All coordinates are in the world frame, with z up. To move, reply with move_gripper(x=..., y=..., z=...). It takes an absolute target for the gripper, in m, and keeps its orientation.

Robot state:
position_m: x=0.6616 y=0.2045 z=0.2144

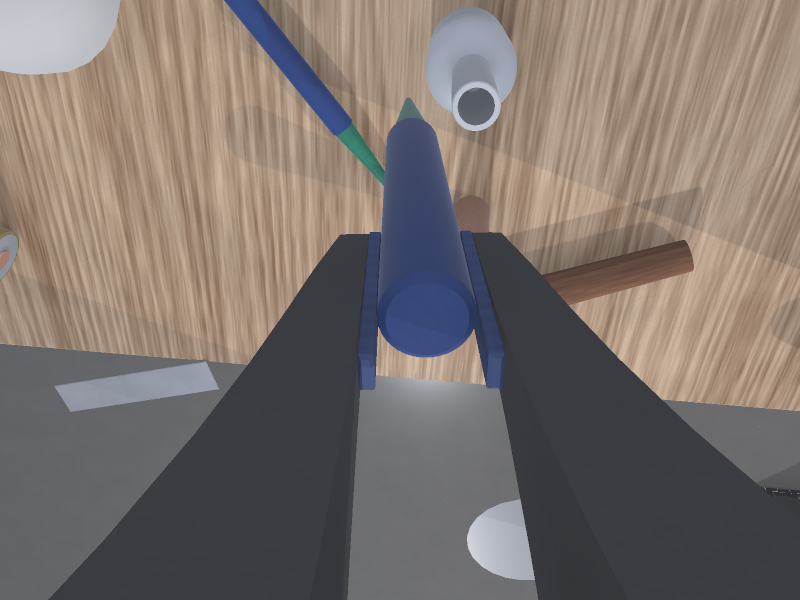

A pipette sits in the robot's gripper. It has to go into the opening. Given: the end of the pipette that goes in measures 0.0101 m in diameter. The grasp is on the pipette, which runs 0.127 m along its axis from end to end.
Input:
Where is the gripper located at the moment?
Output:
x=0.6616 y=0.2045 z=0.2144
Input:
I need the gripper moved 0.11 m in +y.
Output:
move_gripper(x=0.6616, y=0.3145, z=0.2144)
